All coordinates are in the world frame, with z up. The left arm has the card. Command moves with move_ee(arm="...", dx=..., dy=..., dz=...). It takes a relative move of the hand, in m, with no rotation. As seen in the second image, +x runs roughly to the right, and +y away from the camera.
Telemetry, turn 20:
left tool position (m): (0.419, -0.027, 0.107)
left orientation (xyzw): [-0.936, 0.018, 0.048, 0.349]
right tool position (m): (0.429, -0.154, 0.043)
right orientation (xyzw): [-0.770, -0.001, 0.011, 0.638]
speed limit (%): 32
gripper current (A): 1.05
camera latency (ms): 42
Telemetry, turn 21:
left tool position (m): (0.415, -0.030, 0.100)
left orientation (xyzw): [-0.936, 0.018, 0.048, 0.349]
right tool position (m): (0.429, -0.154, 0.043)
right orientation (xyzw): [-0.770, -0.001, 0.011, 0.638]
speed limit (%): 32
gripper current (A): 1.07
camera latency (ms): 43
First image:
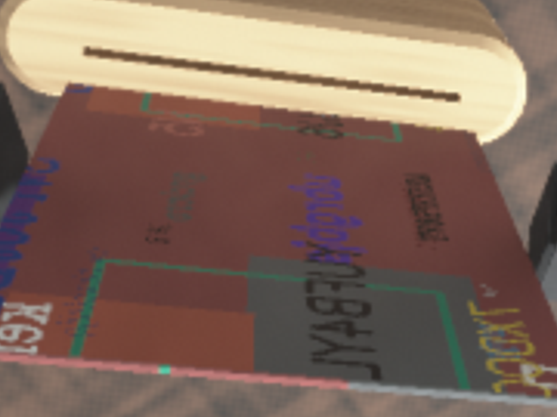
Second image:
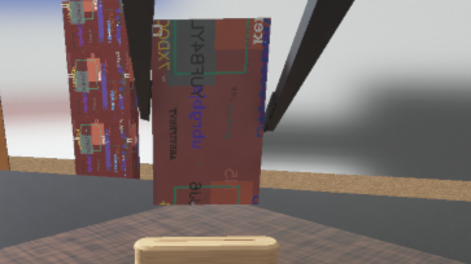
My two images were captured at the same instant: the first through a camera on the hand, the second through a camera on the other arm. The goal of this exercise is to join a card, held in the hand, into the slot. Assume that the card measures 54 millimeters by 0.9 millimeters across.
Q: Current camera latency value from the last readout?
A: 43 ms
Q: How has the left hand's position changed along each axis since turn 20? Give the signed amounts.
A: (-0.004, -0.003, -0.007)
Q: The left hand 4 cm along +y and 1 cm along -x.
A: move_ee(arm="left", dx=-0.010, dy=0.040, dz=0.000)
